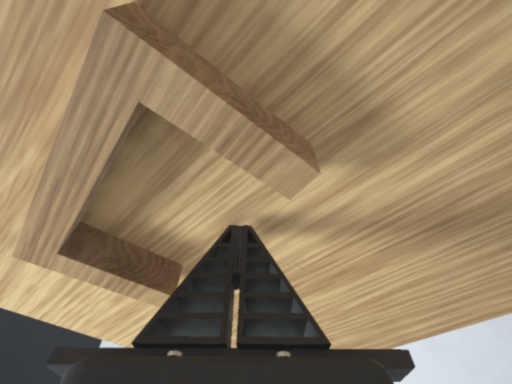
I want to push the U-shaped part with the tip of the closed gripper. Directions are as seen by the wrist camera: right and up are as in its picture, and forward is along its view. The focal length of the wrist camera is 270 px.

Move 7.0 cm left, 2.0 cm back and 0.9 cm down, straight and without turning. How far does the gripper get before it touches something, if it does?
All the way

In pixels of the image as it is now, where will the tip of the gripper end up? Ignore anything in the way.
(85, 259)

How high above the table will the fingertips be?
2.8 cm

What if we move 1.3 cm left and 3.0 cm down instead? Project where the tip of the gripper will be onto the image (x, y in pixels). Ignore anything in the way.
(216, 290)

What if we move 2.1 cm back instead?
(237, 241)

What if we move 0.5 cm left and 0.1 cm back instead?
(231, 234)
